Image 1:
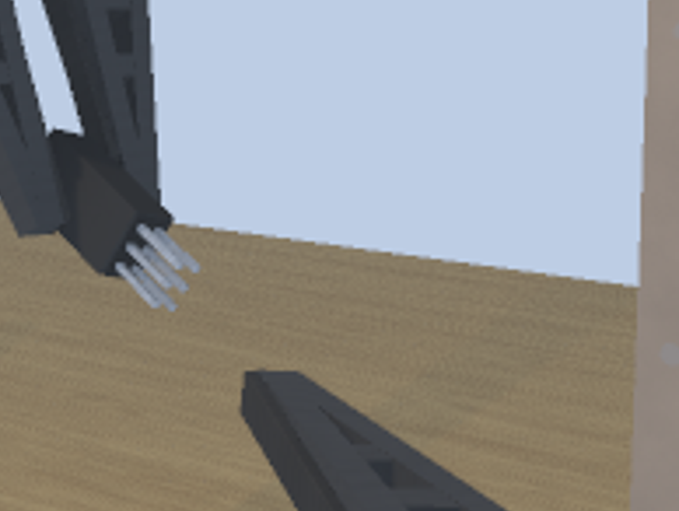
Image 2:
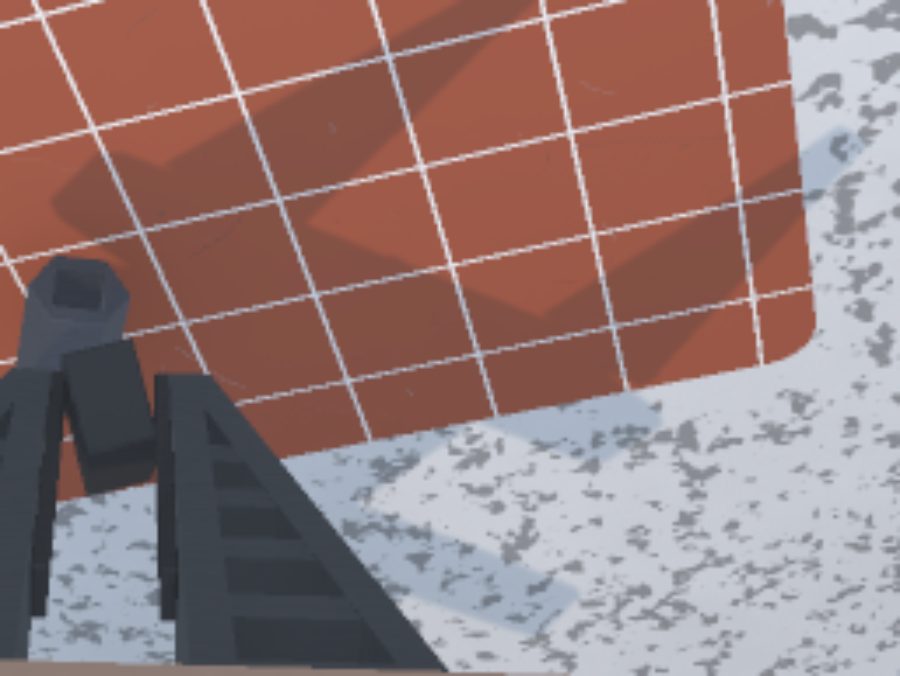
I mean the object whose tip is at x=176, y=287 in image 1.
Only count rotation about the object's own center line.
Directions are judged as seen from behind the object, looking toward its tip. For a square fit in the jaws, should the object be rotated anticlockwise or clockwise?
Clockwise

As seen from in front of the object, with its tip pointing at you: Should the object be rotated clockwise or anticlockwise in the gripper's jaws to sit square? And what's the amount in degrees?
Anticlockwise, 16°

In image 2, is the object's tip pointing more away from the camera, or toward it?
Away
